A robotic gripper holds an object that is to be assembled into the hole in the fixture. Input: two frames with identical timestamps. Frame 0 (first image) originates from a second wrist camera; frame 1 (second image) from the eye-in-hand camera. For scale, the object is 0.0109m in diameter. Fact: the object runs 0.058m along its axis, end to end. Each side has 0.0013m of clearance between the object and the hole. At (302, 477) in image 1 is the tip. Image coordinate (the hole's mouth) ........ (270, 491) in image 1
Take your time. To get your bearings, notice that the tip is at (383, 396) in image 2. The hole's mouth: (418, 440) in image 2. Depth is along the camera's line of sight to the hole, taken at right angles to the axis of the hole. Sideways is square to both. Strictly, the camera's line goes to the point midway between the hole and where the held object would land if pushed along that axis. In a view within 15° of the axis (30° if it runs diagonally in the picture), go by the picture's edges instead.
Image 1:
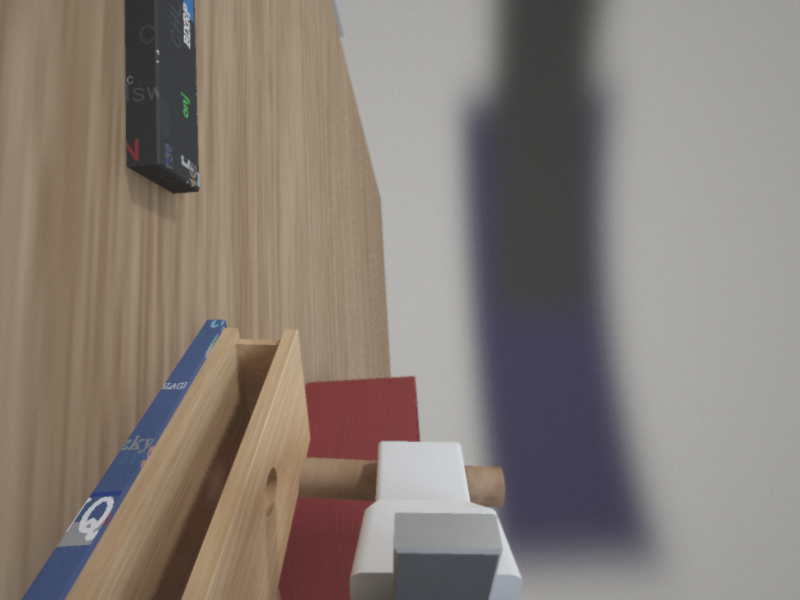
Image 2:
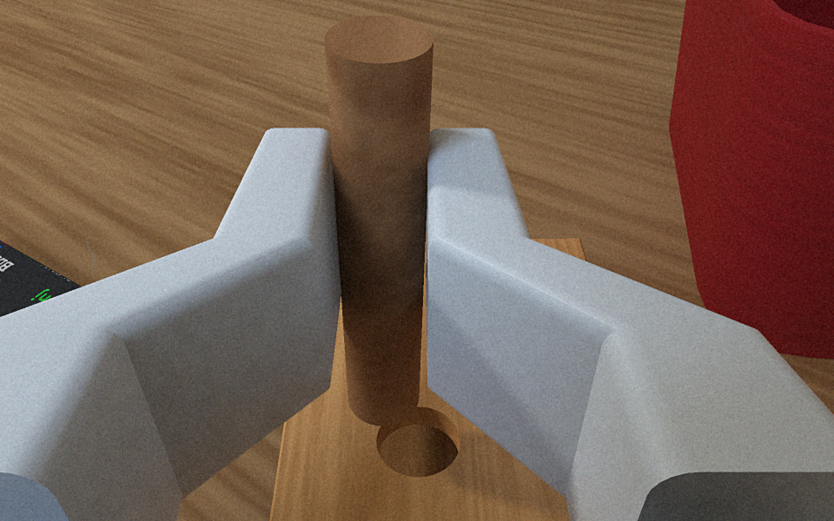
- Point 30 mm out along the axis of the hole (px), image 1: (372, 493)
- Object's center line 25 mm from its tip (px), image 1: (388, 481)
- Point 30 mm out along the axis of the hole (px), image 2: (418, 306)
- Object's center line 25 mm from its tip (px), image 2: (382, 277)
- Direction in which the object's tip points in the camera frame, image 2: [-0.02, 0.75, 0.67]
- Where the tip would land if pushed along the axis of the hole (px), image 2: (385, 434)
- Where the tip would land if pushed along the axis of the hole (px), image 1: (269, 476)

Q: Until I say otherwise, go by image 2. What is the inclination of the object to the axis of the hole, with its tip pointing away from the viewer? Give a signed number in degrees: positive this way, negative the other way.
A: 1

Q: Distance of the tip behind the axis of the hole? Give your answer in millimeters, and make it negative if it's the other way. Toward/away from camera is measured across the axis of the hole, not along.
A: 1.3

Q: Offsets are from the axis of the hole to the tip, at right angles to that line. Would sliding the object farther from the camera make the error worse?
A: Yes

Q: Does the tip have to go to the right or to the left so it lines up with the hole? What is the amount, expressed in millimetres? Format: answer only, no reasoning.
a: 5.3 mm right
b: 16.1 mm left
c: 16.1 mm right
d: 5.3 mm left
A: a

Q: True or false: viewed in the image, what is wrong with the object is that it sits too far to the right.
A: False
